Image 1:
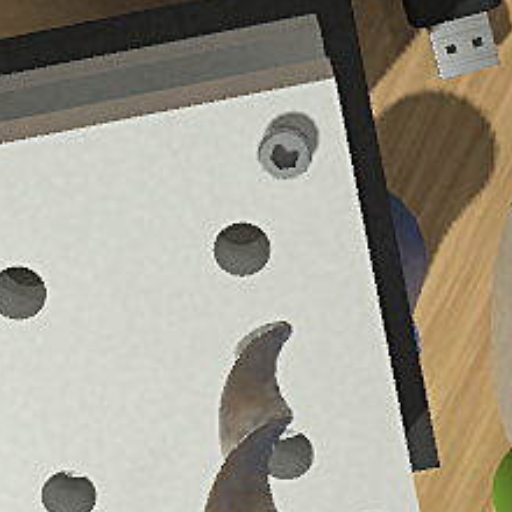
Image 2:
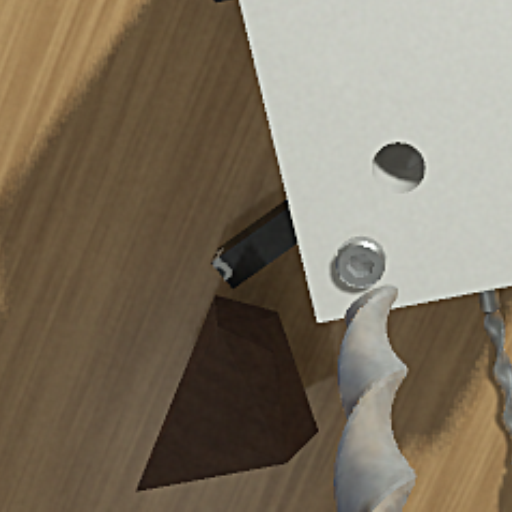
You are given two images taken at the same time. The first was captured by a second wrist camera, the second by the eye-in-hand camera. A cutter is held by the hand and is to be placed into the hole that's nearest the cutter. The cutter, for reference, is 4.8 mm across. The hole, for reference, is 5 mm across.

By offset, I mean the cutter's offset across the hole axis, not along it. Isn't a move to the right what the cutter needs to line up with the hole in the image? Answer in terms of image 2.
Yes

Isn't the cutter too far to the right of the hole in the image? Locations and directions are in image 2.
No

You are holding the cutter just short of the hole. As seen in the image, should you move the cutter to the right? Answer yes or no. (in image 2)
Yes

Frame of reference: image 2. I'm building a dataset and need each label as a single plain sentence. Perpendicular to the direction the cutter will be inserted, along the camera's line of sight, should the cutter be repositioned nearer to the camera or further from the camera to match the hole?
It should be repositioned nearer to the camera.

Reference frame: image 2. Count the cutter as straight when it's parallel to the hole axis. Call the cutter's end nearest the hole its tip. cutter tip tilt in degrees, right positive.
-4
